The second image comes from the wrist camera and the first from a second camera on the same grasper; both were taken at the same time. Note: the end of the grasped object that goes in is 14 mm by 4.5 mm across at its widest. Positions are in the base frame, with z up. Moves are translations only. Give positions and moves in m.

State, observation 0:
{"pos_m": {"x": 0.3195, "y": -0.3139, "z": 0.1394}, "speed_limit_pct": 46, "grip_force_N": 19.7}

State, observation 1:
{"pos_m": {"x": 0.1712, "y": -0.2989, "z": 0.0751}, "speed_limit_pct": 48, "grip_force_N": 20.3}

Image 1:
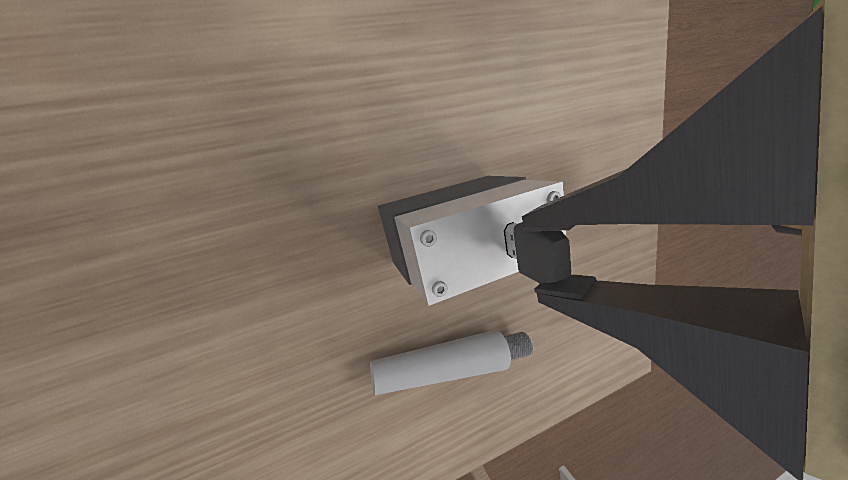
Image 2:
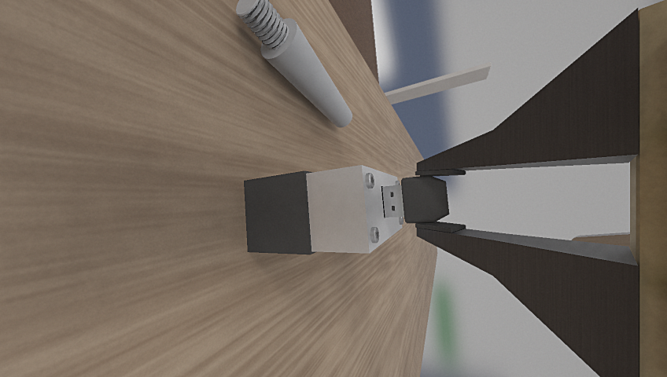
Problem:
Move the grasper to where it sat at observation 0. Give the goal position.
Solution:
{"x": 0.3195, "y": -0.3139, "z": 0.1394}
